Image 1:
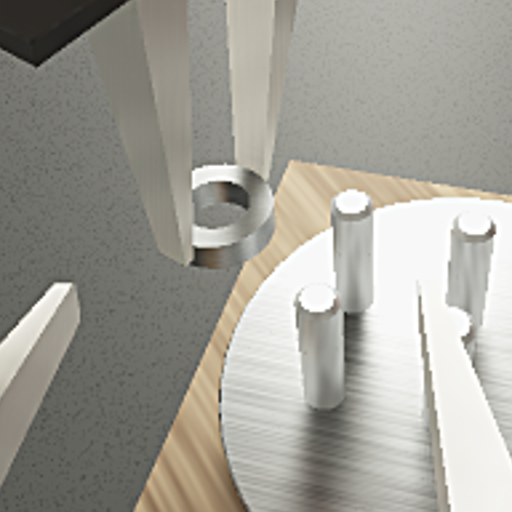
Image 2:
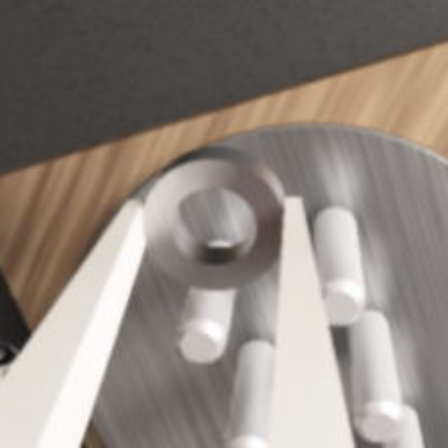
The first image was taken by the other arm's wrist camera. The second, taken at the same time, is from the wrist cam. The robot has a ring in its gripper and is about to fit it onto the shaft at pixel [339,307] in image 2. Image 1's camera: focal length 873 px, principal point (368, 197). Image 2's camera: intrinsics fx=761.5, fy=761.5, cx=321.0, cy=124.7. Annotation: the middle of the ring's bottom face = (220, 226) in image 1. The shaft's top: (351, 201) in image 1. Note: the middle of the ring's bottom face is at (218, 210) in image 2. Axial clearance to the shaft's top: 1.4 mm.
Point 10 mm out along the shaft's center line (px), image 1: (350, 179)
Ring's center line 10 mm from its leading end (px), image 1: (216, 203)
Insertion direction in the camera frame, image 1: [0.01, 0.70, 0.72]
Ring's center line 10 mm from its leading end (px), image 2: (213, 227)
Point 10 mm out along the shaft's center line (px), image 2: (341, 328)
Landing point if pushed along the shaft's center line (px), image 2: (219, 207)
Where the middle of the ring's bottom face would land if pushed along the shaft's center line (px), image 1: (221, 229)
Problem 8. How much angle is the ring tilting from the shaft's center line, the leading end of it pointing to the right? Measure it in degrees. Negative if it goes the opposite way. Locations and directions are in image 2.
0
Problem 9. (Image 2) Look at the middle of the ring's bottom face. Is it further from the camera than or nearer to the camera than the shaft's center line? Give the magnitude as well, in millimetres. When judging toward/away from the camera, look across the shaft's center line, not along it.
26 mm nearer
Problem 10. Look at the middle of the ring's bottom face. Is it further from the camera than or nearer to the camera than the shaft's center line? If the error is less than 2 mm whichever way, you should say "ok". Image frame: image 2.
Nearer
